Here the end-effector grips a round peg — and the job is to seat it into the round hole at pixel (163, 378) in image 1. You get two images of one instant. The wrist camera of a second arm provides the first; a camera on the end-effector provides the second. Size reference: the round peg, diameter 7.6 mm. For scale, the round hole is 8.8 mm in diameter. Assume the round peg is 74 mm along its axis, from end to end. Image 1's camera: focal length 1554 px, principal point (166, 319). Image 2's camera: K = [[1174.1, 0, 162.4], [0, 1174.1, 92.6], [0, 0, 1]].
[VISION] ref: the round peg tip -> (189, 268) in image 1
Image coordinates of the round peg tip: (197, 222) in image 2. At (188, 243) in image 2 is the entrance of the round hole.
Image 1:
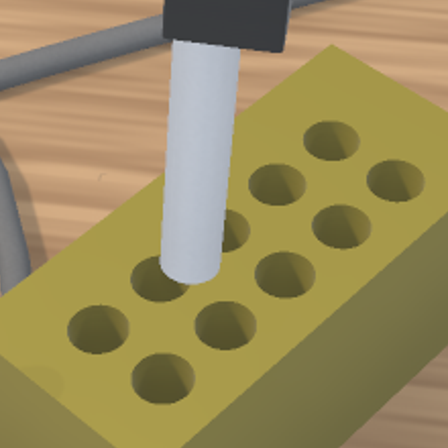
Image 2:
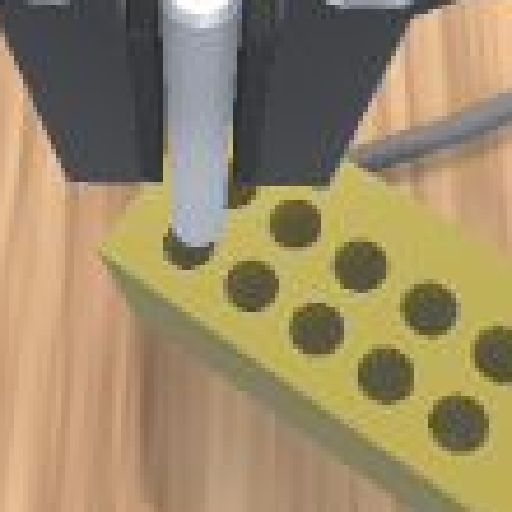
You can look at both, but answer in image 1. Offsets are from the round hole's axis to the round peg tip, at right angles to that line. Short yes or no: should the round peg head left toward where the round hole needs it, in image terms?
Yes

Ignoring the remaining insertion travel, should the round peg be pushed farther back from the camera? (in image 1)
No.

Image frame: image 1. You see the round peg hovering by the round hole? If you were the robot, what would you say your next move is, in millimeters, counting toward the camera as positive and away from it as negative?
+2.9 mm

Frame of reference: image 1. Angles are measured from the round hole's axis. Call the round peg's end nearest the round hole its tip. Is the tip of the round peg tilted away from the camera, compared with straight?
No

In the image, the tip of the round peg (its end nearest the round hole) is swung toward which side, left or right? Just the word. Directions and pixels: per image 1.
left

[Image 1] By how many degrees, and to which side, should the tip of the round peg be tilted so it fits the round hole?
4° to the right
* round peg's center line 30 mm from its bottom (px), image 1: (204, 75)
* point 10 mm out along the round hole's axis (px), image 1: (160, 332)
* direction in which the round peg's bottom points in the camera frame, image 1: [-0.05, 0.71, 0.71]
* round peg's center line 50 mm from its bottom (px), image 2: (199, 89)
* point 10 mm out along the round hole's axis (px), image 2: (181, 222)
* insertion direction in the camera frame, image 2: [0.14, 0.44, 0.89]
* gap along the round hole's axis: 19.4 mm
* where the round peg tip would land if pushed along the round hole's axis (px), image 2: (210, 263)
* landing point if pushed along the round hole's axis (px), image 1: (191, 360)

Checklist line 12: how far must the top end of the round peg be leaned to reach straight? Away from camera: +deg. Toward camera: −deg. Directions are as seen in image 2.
5°

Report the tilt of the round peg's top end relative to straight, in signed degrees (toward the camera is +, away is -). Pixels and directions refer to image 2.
+5°

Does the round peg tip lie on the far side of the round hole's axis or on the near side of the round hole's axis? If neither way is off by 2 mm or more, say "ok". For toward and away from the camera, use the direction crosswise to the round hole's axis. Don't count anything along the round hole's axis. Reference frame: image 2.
near side

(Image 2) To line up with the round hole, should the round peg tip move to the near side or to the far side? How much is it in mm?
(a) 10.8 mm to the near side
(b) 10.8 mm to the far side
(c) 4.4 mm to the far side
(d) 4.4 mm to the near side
c
